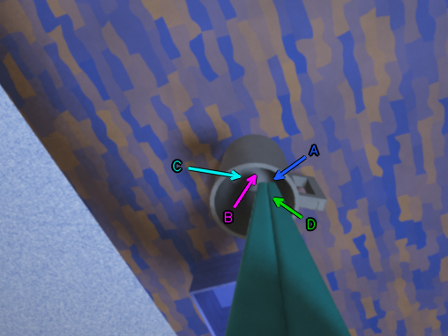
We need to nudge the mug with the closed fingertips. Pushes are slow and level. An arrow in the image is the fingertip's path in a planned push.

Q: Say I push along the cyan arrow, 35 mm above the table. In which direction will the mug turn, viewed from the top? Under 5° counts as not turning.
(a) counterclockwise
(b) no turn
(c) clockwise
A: b
